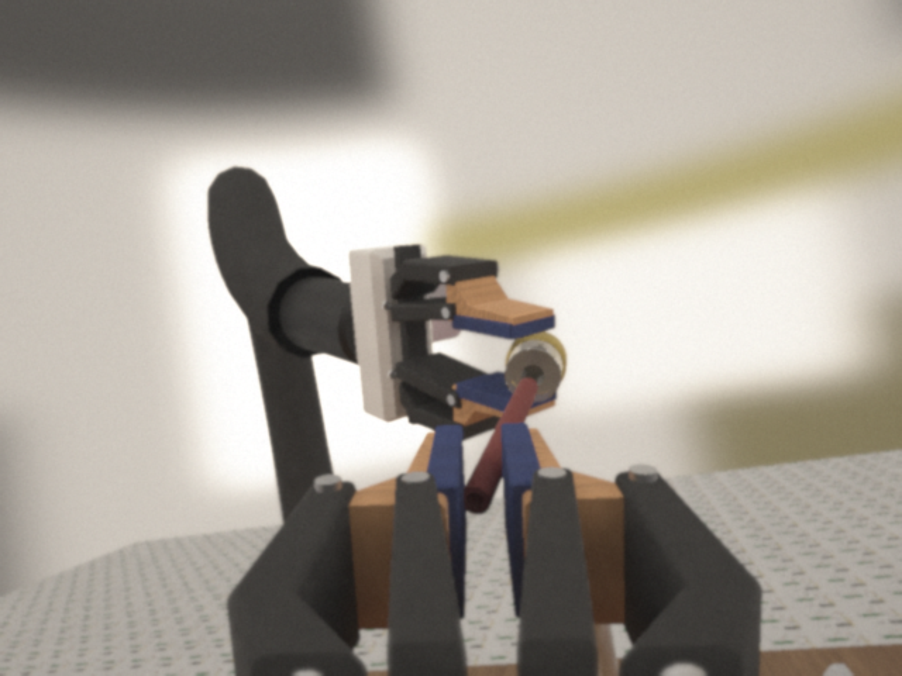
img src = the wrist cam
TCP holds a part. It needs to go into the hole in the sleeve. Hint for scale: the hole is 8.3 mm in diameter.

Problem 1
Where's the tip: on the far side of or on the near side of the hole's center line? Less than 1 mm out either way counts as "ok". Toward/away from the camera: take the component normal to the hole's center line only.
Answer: near side
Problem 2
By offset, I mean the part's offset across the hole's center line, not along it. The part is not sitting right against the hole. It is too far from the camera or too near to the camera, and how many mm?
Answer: Too near to the camera, by 2 mm.
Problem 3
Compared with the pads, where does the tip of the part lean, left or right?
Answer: right
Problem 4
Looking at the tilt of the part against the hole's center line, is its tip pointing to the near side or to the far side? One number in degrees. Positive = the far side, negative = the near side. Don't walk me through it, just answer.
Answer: -1
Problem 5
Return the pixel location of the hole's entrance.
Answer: [532, 375]
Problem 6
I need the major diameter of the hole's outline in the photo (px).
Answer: 23
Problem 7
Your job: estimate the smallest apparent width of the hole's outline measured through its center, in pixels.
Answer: 22
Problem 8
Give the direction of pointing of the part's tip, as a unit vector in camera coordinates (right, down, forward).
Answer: [0.27, -0.23, 0.94]
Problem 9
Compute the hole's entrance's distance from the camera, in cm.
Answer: 21.7 cm
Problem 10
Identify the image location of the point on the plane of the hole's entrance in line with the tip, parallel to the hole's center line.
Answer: [532, 369]
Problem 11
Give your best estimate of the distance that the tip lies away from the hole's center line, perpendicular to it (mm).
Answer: 2
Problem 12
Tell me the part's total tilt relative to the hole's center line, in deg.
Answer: 3
